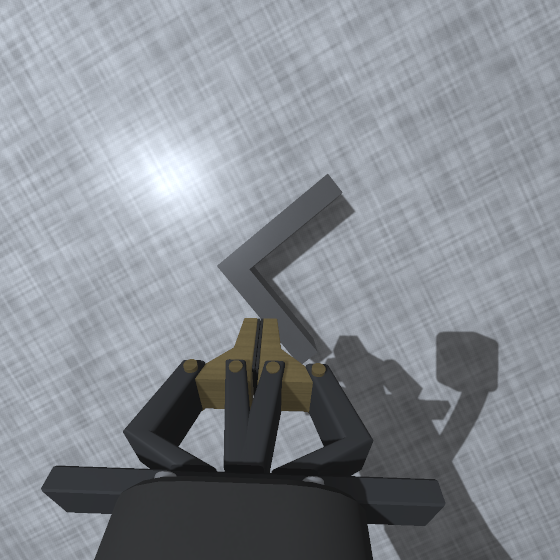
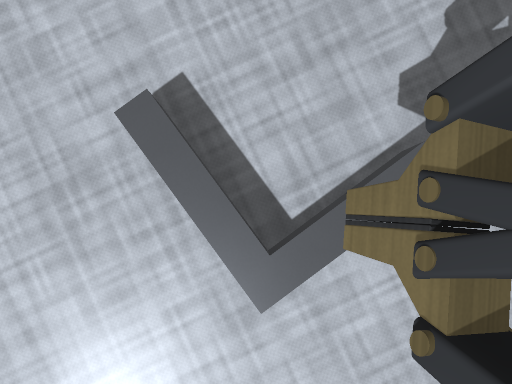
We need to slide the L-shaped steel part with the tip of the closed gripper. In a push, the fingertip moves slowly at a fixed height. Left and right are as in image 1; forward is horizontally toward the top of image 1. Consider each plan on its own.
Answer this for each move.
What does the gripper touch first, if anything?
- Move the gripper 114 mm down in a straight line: The L-shaped steel part
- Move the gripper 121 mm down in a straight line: The L-shaped steel part
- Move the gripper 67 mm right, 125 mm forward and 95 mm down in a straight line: Nothing
